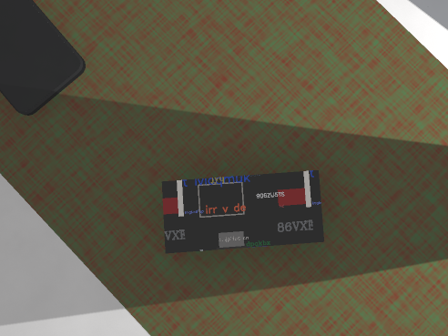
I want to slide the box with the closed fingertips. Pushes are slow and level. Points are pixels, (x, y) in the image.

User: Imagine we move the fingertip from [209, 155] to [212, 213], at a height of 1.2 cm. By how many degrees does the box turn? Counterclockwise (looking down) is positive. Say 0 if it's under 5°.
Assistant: 30
